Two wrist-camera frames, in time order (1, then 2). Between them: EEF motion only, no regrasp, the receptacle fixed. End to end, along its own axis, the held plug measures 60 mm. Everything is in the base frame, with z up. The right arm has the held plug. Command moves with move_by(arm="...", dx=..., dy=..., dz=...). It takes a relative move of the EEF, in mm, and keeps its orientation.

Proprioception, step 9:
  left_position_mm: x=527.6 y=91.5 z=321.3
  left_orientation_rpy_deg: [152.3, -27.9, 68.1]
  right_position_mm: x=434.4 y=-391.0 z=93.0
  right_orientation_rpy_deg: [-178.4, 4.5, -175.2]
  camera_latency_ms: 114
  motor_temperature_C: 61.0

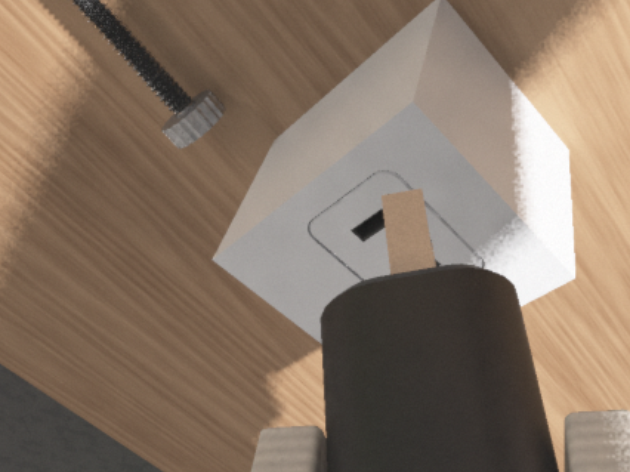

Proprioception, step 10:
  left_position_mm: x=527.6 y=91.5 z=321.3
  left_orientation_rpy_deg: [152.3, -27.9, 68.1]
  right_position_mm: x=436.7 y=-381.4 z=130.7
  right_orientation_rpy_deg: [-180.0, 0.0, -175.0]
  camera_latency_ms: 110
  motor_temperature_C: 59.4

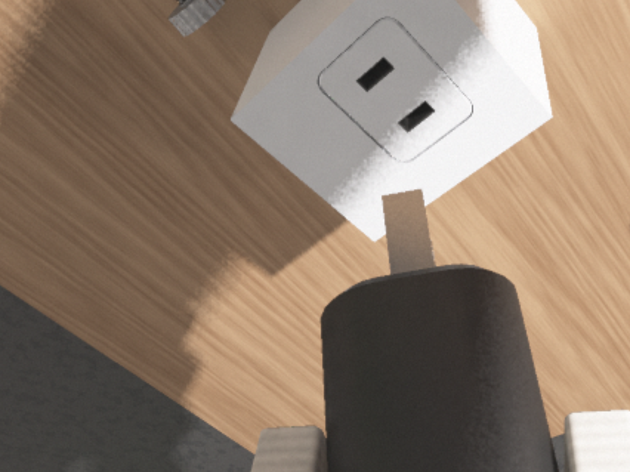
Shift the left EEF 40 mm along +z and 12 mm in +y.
move_by(arm="left", dx=0.0, dy=12.0, dz=40.0)
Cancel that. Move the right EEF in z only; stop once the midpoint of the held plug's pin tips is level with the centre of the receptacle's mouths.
move_by(arm="right", dx=0.0, dy=0.0, dz=-46.3)
